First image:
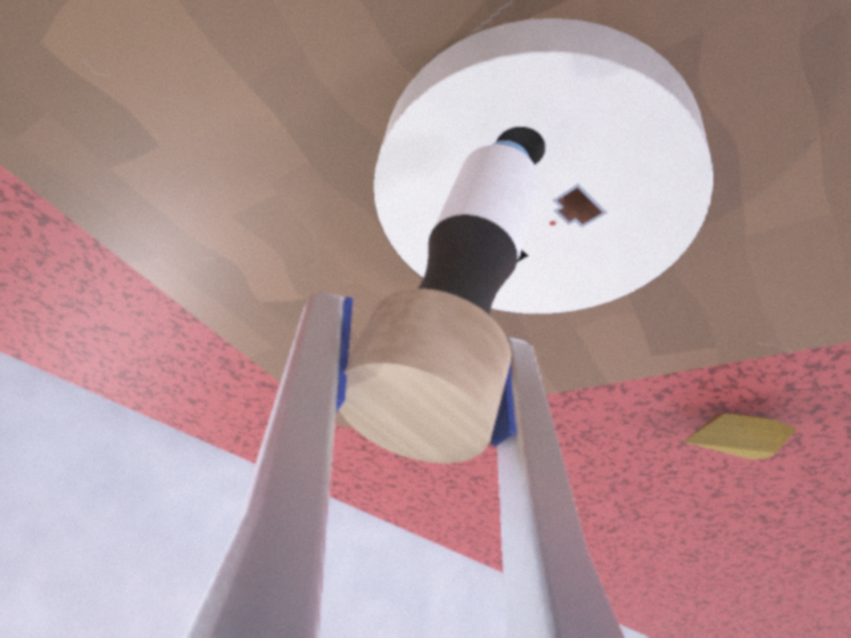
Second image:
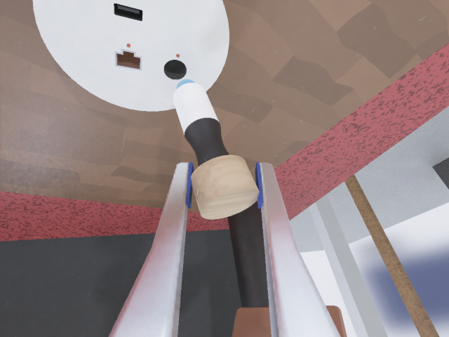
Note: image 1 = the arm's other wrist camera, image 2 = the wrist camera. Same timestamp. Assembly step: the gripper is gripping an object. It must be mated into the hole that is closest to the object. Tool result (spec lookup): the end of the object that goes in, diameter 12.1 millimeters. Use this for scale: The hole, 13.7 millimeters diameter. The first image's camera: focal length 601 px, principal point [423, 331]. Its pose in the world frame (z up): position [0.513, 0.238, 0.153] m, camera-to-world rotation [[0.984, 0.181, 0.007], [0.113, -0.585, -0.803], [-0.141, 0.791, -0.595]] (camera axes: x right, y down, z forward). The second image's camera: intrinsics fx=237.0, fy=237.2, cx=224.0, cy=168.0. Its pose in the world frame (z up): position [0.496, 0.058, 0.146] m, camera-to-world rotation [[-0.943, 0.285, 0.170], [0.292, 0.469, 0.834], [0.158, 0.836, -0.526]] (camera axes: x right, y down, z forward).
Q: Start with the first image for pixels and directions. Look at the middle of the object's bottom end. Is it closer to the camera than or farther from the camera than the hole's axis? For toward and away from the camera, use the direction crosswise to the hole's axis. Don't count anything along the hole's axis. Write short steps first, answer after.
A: The first image: leading end at [506, 162], hole at [519, 148]
The second image: leading end at [186, 87], hole at [175, 70]
Let g be the gap along the axis, d the offset away from the first image's camera, and s the offset to the right in the first image
s ≈ -3.2 mm
In the first image it looks 3.3 mm out along the axis: 0.58 g + 0.81 d + 0.01 s = 3.3
In the second image it looks 9.6 mm out along the axis: 0.57 g - 0.69 d + 0.44 s = 9.6
Solving: g = 13.0 mm, d = -5.2 mm
=> closer
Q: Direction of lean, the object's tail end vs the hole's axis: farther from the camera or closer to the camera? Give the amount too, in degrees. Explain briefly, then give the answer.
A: If it were straight, the object would be seen about 37° from end-on
It's seen about 33° from end-on
Its tail end leans 37 - 33 = 4° closer to the camera, so its leading end points farther from the camera
=> closer, 4°
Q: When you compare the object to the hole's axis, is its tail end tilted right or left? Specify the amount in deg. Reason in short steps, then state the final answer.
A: Leading end at [506, 162]
50 mm back along its center line: [454, 300]
If it were straight, that would be at [491, 319]
The difference has a component of 37.5 px left
At about 5.12 px/mm, that's 37.5 / 5.12 = 7.3 mm
Its tail end leans asin(7.3 / 50) = 8° that way, so its leading end points right
=> left, 8°
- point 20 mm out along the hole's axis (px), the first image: [516, 198]
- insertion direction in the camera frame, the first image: [0.14, -0.79, 0.60]
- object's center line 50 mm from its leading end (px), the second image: [211, 153]
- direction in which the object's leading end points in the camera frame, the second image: [-0.32, -0.81, 0.49]
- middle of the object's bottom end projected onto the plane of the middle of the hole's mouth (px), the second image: [184, 73]
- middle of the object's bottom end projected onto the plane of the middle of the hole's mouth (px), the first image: [508, 131]
